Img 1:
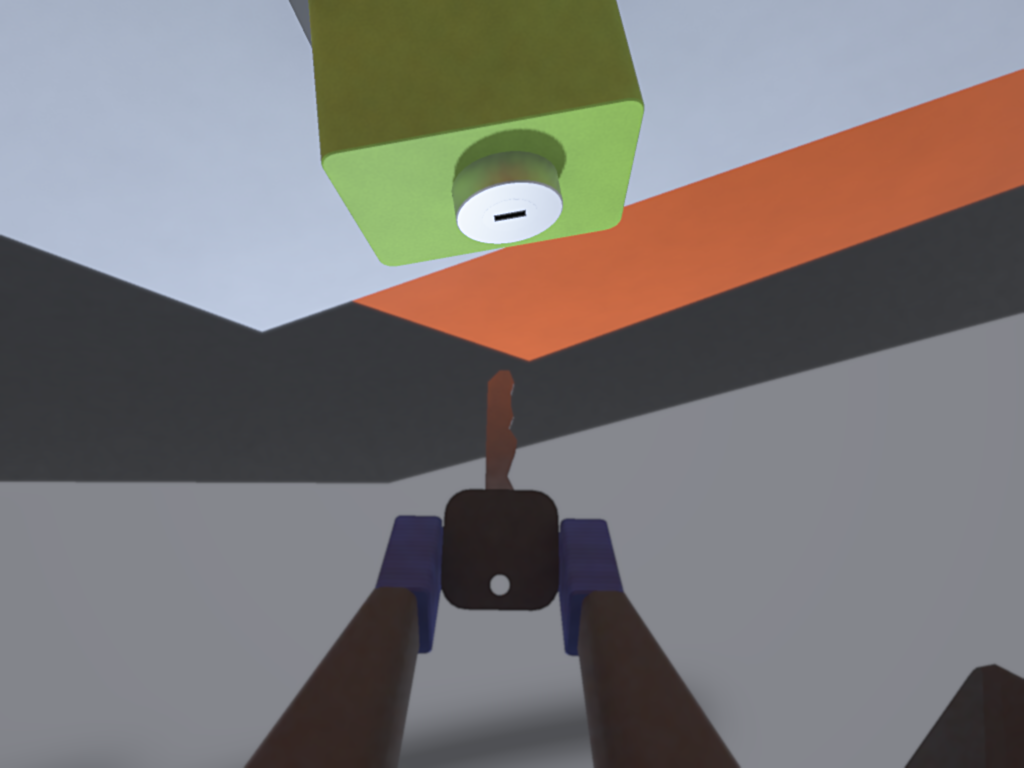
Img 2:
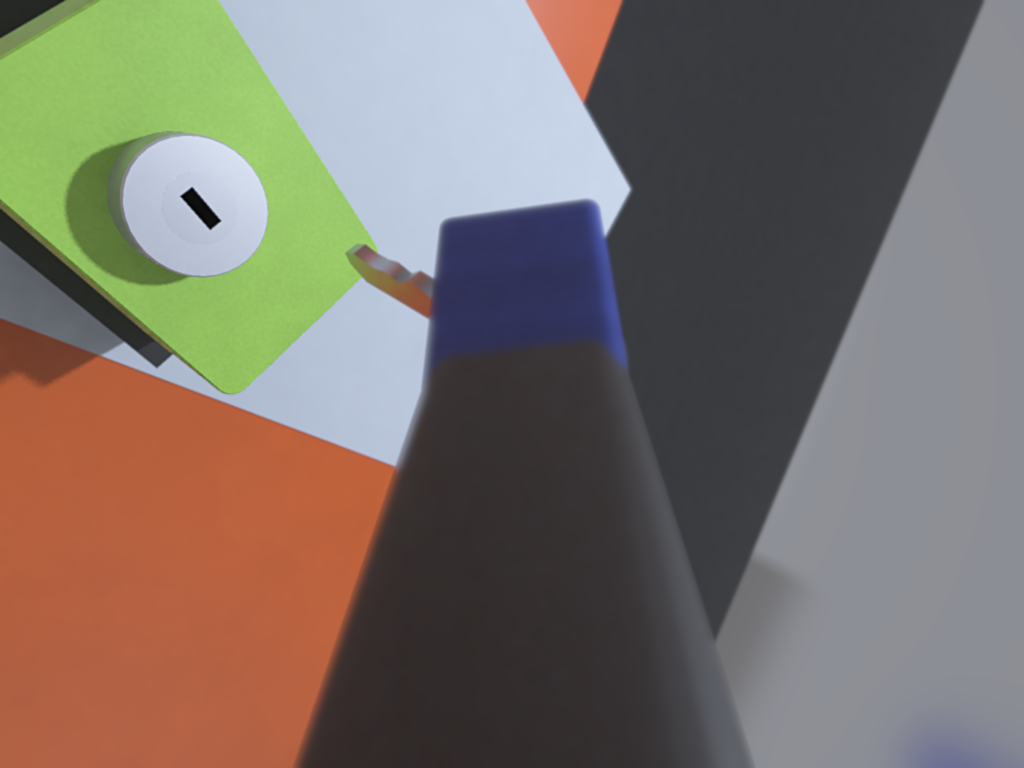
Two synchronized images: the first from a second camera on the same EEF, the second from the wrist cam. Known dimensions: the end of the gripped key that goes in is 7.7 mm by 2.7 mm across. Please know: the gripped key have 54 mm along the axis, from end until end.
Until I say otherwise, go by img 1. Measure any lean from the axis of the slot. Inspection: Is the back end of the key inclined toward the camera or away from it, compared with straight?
The back end is inclined 3° toward the camera.
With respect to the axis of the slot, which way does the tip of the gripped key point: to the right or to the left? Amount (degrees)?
right, 10°
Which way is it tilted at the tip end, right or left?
right
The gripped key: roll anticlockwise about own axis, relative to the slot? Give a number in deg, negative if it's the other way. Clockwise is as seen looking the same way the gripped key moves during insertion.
-5
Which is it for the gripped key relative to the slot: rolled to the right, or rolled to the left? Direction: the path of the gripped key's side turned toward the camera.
right
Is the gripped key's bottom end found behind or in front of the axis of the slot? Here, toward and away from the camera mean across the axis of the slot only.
behind
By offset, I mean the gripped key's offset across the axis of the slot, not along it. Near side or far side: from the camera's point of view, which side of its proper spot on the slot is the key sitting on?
Far side
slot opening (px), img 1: (510, 215)
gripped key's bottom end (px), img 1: (504, 372)
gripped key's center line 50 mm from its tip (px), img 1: (499, 592)
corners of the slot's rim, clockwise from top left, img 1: (493, 215), (525, 209), (526, 216), (494, 221)
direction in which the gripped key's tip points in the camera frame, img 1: [0.02, -0.95, 0.31]
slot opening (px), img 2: (201, 208)
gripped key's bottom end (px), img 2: (353, 253)
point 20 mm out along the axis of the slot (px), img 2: (246, 224)
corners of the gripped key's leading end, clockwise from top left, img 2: (344, 252), (357, 243), (362, 254), (350, 263)
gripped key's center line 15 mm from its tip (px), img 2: (411, 286)
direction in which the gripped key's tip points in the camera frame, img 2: [-0.74, -0.45, 0.50]
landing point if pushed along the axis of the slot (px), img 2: (252, 220)
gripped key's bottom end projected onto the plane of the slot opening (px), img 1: (482, 234)
